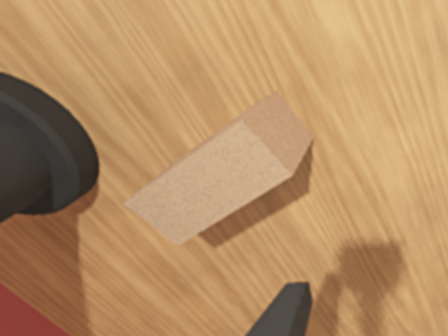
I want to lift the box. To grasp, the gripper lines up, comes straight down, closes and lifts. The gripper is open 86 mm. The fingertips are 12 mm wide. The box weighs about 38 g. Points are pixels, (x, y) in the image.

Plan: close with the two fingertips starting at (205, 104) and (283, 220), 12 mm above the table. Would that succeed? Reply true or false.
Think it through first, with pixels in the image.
Way in: clear.
The fingers overlap it by 39 mm from their tips.
Width at the pads: 37 mm
Once gripped, the pads press on it about 5° from head-on.
Weight: about 38 g
Center of mass: (227, 166), 2 mm horizontally from the middle of where it's gripped
The pads can hold that.
Answer: true
